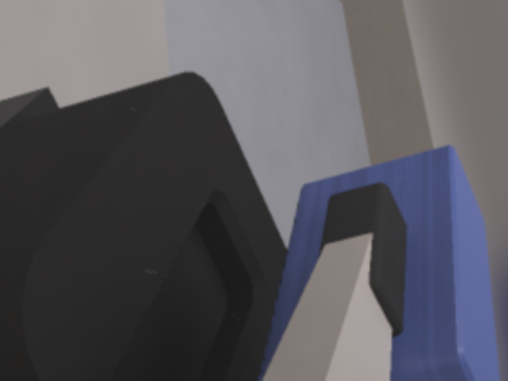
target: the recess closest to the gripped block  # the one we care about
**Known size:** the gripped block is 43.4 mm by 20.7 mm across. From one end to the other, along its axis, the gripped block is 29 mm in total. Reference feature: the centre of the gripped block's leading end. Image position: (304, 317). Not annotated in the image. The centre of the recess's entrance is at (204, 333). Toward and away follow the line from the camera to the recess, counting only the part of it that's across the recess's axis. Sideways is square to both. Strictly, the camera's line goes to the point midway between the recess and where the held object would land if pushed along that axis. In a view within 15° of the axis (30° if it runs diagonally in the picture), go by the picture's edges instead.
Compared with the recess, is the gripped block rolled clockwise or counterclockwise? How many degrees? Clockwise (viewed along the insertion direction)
counterclockwise, 8°

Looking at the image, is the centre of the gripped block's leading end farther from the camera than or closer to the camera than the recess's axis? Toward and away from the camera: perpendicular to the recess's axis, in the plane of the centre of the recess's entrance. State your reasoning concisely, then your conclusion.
Leading end at (304, 317), recess at (204, 333)
Gap along the axis ≈ 18.8 mm
Pushed straight in, it lands at (200, 342)
Its miss has a component of 4.7 px closer to the camera
Scale that way ≈ 3.11 px/mm
Offset = 4.7 / 3.11 = 1.5 mm
=> closer

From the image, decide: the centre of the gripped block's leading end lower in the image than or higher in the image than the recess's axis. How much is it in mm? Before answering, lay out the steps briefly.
Leading end at (304, 317), recess at (204, 333)
Gap along the axis ≈ 18.8 mm
Pushed straight in, it lands at (200, 342)
Its miss has a component of 7.8 px down in the image
Scale that way ≈ 6.47 px/mm
Offset = 7.8 / 6.47 = 1.2 mm
=> lower, 1.2 mm
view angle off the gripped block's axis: 67°
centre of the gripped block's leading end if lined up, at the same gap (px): (307, 309)
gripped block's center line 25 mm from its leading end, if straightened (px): (450, 283)
